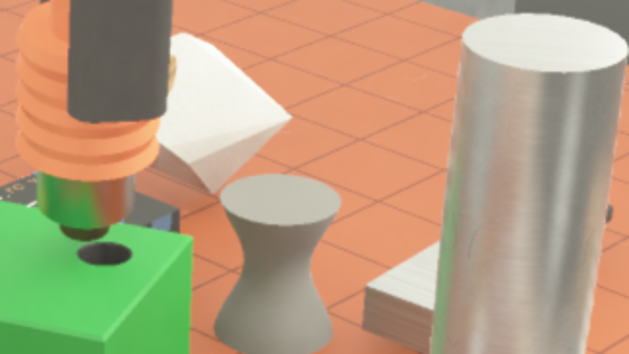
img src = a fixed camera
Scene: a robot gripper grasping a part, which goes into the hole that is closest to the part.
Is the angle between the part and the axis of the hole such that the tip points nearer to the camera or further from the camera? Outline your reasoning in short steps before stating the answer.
If it were straight, the part would be seen about 64° from end-on
It's seen about 57° from end-on
Its upper end leans 64 - 57 = 7° nearer to the camera, so its tip points further from the camera
Answer: Further
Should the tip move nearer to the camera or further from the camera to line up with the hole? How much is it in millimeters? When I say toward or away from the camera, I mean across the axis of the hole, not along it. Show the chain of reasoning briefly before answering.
Tip at [84, 228], hole at [104, 253]
Gap along the axis ≈ 3.6 mm
Pushed straight in, it lands at [84, 246]
Its miss has a component of 7.0 px further from the camera
Scale that way ≈ 2.47 px/mm
Offset = 7.0 / 2.47 = 2.8 mm
Answer: Nearer, 2.8 mm
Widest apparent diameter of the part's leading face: 48 px
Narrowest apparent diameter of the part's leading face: 26 px
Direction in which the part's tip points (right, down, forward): [-0.05, 0.79, 0.61]
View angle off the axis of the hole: 64 degrees
